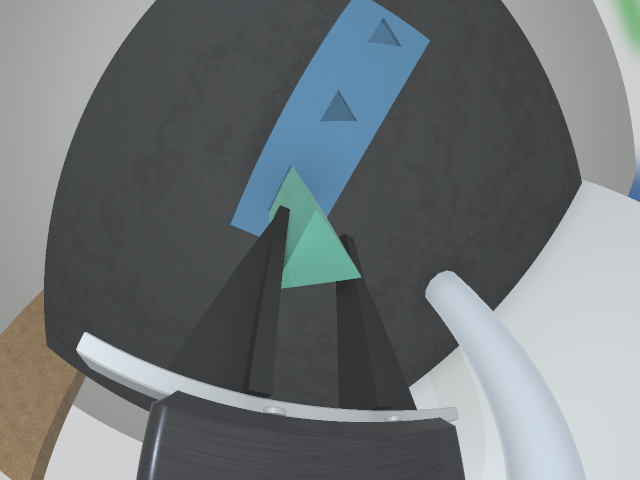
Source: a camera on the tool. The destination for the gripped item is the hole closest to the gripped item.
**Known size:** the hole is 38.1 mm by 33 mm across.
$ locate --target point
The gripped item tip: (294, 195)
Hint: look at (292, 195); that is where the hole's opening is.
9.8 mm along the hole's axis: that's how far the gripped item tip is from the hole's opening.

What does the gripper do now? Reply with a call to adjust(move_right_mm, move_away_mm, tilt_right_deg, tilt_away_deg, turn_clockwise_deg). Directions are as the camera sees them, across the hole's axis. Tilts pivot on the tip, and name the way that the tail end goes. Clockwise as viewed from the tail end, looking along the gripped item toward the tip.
adjust(-1.0, 2.7, -4, 0, 0)
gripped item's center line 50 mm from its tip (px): (303, 222)
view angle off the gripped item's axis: 17.7°
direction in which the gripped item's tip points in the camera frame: [-0.20, -0.45, 0.87]
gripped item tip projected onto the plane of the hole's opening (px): (293, 191)
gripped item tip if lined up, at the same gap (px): (293, 199)
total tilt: 4.4°
